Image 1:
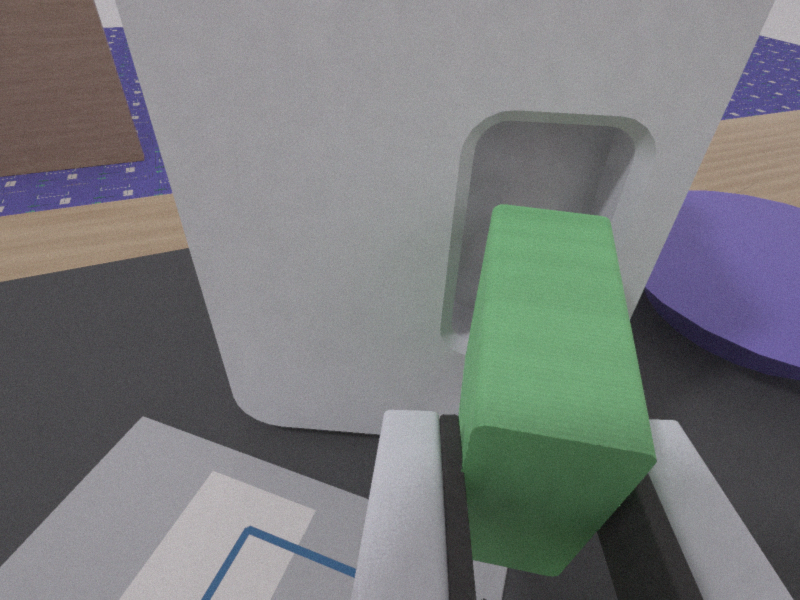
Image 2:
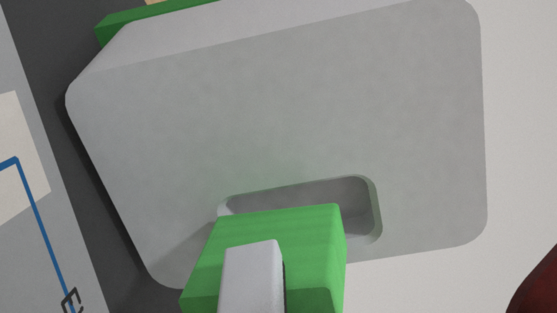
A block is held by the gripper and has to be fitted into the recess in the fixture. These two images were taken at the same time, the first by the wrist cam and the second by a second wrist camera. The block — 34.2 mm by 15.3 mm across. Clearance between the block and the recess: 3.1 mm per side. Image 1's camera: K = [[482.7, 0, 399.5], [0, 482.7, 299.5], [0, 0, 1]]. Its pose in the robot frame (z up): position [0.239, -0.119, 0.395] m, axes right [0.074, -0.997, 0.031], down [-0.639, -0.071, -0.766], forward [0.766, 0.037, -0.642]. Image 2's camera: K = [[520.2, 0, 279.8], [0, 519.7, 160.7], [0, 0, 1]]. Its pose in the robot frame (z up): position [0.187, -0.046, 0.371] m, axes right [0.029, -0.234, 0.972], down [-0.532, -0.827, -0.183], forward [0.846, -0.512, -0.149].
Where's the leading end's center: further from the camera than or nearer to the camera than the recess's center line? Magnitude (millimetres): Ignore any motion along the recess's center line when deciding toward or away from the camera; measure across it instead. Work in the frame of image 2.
Further, 1.0 mm
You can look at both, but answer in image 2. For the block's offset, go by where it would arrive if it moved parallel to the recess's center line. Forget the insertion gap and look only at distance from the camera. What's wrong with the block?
Too far from the camera.
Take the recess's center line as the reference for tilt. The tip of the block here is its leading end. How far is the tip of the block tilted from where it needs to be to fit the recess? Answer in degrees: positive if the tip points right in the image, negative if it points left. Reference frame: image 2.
+7.1°
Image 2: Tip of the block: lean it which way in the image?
Left
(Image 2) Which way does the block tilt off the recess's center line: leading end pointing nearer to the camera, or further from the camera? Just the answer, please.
Further
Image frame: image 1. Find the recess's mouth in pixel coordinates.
[531, 259]
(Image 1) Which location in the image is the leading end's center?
[526, 301]
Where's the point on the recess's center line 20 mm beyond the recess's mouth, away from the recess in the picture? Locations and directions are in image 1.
[553, 352]
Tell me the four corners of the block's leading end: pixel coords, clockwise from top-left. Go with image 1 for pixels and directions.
[493, 202], [614, 217], [549, 374], [464, 360]
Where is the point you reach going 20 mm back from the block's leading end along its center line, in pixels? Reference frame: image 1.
[525, 412]
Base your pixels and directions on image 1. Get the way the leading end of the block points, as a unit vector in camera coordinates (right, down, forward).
[0.19, -0.70, 0.69]
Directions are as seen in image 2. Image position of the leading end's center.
[281, 232]
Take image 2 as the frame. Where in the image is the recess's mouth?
[300, 221]
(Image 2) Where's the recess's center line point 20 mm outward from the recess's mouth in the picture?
[300, 272]
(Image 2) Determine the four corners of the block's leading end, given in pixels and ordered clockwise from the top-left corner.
[215, 216], [338, 202], [347, 249], [230, 260]
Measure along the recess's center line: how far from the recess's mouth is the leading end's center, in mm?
4.0 mm
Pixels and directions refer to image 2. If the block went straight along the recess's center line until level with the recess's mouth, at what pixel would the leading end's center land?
[281, 223]
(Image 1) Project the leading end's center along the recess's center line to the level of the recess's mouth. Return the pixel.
[522, 285]
